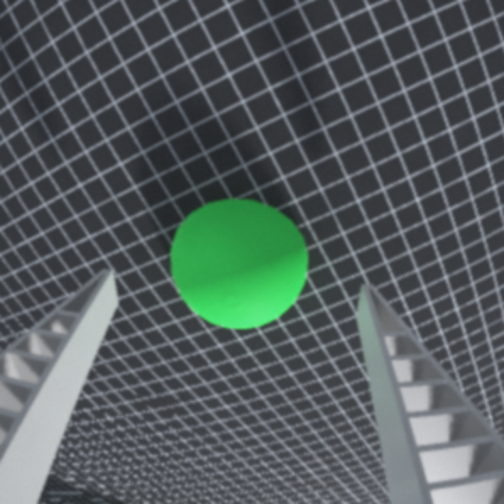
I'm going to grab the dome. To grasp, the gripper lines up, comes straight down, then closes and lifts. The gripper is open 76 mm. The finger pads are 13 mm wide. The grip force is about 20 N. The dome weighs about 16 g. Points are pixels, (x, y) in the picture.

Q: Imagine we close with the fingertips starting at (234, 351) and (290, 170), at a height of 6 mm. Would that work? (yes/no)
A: yes
